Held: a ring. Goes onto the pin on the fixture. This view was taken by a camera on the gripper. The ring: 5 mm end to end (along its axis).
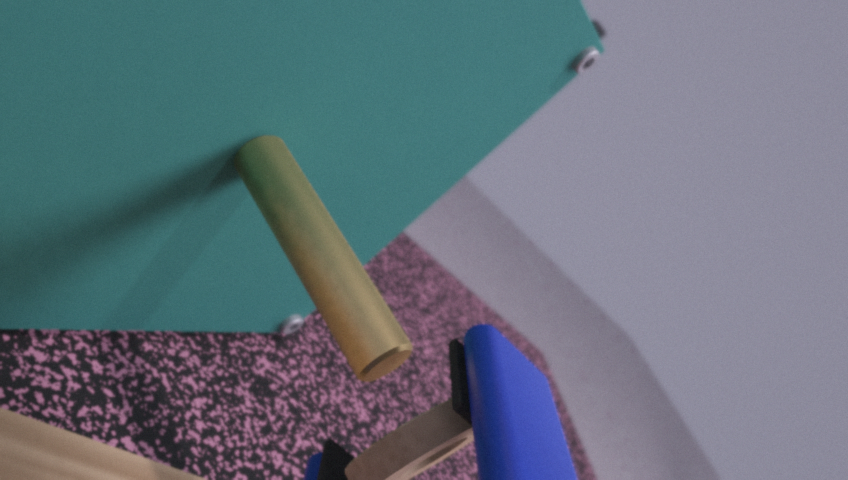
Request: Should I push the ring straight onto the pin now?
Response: Not yet. Tilt the ring's rear end 2.8 deg to the right, pivoting on its leading end. Move the ring 0.9 mm to the right and 3.7 mm nearer to the camera. Then slide it straight on.
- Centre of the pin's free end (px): [387, 366]
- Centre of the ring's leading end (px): [418, 428]
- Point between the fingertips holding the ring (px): [424, 422]
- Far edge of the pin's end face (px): [391, 372]
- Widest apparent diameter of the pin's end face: 55 px
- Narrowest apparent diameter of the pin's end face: 14 px
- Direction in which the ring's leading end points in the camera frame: [-0.49, -0.80, 0.36]
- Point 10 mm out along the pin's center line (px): [422, 422]
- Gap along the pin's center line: 9.9 mm
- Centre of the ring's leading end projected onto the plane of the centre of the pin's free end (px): [386, 374]
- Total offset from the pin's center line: 3.8 mm
